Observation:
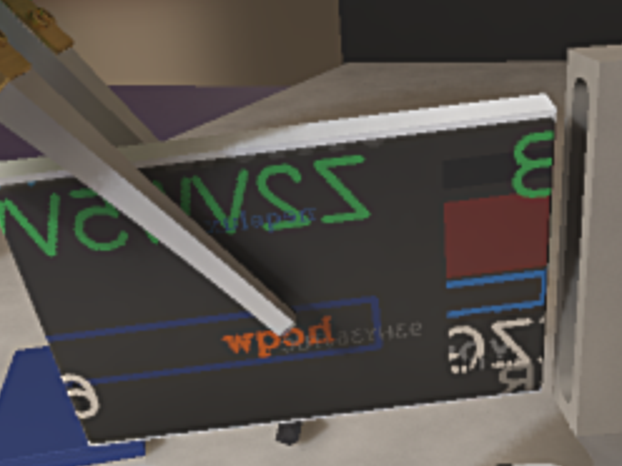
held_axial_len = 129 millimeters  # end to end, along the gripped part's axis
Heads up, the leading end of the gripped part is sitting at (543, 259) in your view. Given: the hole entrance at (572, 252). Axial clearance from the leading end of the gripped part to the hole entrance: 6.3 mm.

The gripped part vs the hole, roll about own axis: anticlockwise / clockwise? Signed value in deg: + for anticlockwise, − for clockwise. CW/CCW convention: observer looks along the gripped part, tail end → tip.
-10.7
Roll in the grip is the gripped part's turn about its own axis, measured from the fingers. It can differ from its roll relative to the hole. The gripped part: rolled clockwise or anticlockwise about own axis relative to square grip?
Clockwise
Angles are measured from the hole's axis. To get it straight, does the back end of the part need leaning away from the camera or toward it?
Toward the camera
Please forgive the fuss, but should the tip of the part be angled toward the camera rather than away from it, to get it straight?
No
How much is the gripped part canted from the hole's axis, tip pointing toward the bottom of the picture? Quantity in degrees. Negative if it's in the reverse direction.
-2.1
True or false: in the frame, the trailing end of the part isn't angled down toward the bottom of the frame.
False
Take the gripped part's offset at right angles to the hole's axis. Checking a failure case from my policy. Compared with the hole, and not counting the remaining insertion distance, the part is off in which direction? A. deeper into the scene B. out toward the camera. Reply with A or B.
A
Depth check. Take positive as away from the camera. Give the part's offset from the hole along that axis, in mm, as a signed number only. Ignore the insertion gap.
+4
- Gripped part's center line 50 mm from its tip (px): (350, 282)
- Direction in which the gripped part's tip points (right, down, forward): [0.99, -0.12, -0.01]
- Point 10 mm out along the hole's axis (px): (533, 256)
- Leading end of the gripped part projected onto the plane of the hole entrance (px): (567, 257)
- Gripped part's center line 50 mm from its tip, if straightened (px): (350, 276)
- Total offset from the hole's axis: 5 mm
